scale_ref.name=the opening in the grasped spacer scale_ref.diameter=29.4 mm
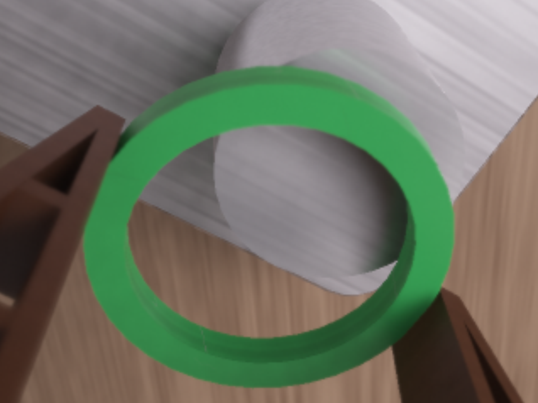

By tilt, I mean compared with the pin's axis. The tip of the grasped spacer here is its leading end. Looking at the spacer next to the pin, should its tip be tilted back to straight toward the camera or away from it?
Its tip should be tilted back away from the camera.
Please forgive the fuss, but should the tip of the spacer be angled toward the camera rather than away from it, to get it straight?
No
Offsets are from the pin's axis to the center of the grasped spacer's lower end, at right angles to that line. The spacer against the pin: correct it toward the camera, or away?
toward the camera
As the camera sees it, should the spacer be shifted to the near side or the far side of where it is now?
the near side
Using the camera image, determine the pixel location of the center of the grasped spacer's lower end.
(268, 232)
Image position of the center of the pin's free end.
(339, 172)
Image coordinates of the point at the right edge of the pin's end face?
(464, 146)
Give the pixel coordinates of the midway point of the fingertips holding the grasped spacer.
(269, 239)
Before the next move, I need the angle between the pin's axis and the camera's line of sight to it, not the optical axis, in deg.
27
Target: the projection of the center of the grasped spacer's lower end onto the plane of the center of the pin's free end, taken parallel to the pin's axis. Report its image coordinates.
(267, 225)
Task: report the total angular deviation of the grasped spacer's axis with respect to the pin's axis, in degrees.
4
